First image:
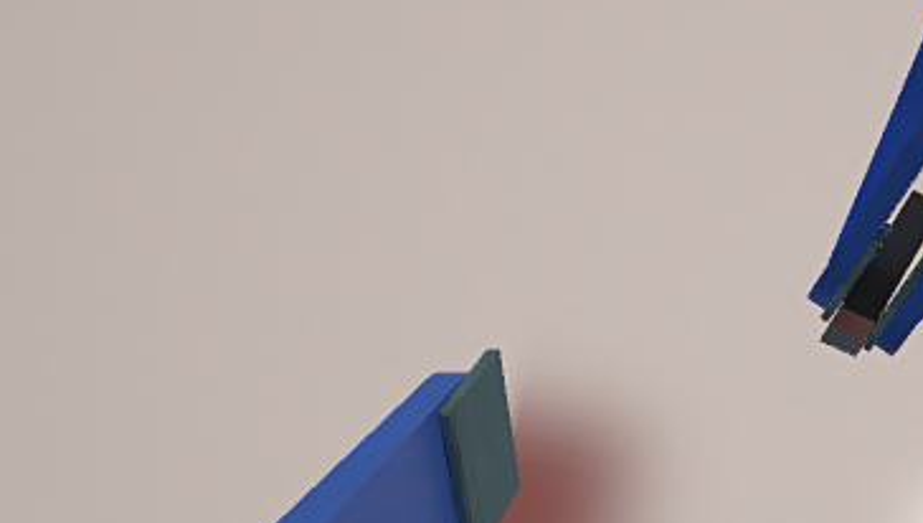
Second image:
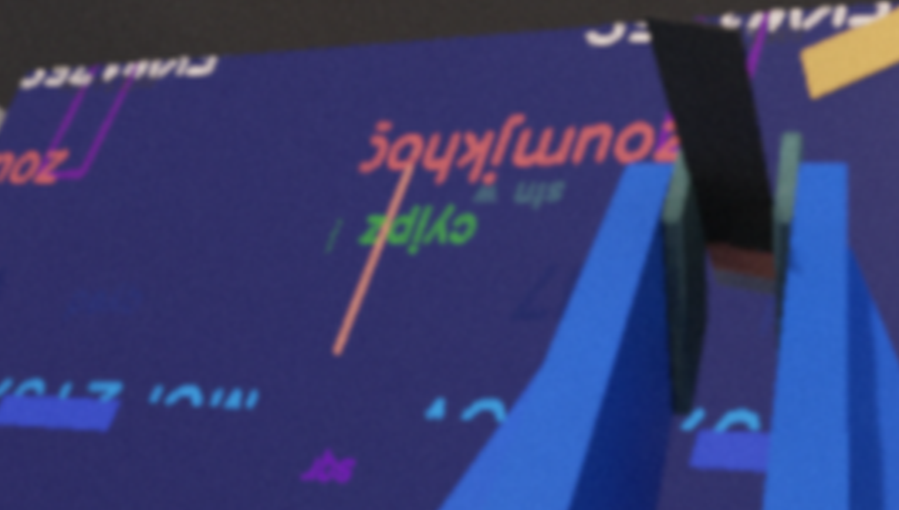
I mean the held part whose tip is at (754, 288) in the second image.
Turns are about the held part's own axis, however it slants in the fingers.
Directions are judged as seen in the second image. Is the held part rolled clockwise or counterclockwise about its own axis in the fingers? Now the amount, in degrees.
12.5° clockwise

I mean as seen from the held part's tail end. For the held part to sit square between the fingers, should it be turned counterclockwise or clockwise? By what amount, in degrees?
12.5° counterclockwise
